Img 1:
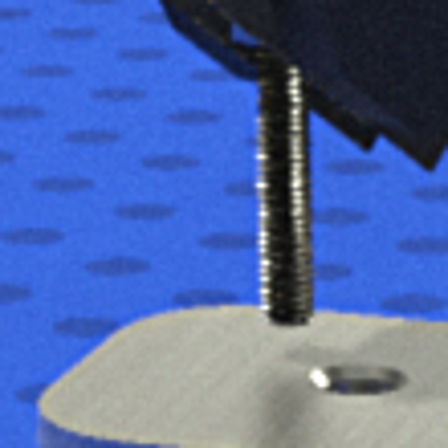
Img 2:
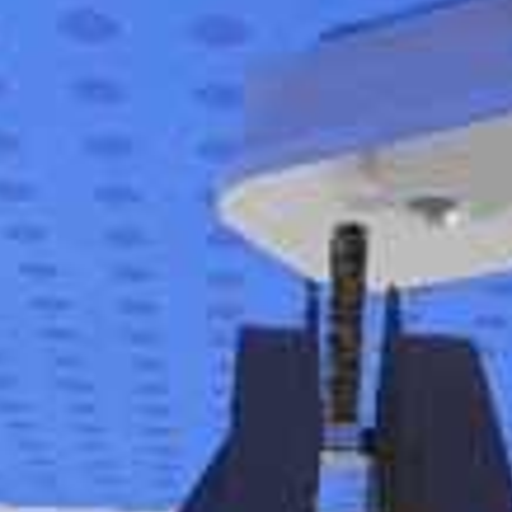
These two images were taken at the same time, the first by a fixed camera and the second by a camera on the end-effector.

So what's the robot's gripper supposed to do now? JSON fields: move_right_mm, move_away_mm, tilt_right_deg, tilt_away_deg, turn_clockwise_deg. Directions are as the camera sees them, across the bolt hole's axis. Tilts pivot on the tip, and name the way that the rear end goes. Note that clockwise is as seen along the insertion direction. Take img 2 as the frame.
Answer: {"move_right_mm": 6.2, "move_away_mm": 0.8, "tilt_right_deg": 1, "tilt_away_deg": 0, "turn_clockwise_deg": 0}
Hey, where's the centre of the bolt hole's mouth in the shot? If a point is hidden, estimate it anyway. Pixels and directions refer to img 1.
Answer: (359, 379)
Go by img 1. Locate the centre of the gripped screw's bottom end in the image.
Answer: (288, 320)
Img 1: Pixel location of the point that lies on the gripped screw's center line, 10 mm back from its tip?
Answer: (284, 138)
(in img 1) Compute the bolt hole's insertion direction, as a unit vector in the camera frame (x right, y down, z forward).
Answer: [-0.02, 0.98, 0.22]
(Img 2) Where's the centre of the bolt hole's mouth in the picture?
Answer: (434, 211)
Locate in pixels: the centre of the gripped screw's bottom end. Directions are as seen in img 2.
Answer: (350, 227)
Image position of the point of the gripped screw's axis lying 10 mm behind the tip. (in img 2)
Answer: (344, 356)
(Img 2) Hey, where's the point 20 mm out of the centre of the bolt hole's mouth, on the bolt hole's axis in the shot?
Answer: (434, 473)
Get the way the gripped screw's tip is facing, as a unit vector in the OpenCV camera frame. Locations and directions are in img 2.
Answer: [0.07, -0.94, 0.33]
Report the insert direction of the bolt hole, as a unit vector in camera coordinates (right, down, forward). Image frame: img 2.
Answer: [0.04, -0.94, 0.34]
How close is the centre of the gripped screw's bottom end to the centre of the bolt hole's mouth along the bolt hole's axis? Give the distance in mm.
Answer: 1.7 mm
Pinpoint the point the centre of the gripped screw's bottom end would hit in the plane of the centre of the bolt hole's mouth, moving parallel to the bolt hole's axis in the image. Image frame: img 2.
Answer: (350, 206)
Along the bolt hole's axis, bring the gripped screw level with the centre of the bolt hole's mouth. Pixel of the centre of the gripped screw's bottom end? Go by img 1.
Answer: (288, 351)
